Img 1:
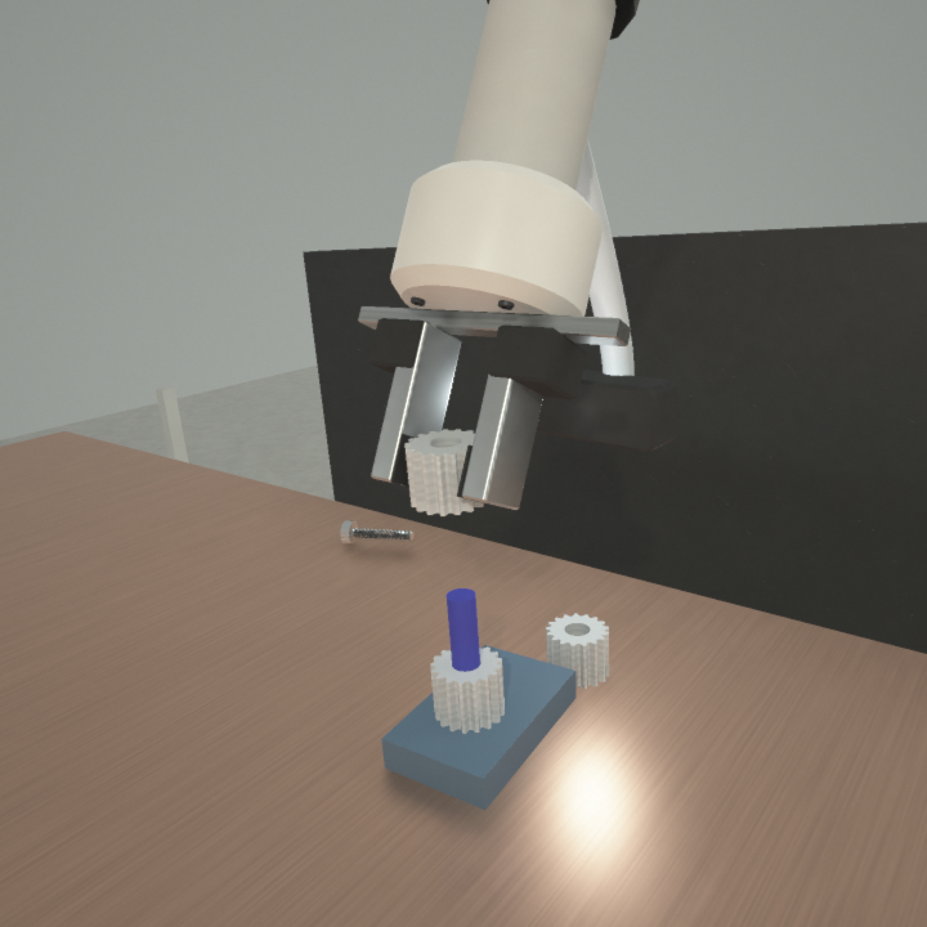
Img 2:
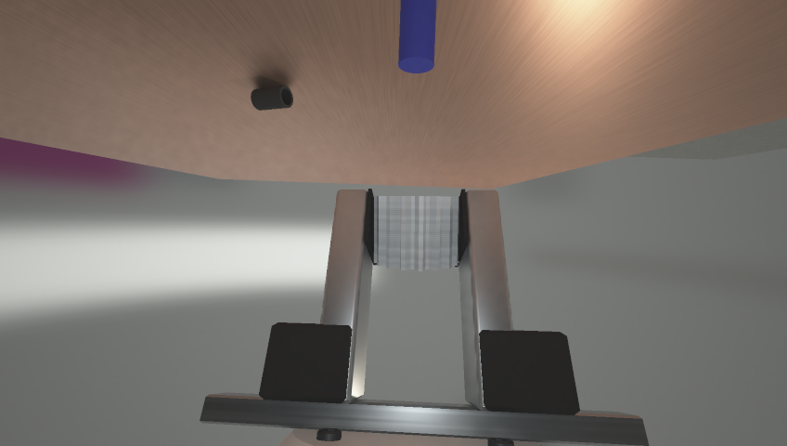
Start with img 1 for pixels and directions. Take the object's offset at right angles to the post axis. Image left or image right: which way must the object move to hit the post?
Image right

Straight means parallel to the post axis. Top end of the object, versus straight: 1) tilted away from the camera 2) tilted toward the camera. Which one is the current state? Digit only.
2

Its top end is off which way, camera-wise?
Toward the camera.

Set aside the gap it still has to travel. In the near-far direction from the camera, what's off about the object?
It's too near the camera.

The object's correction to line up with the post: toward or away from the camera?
Away
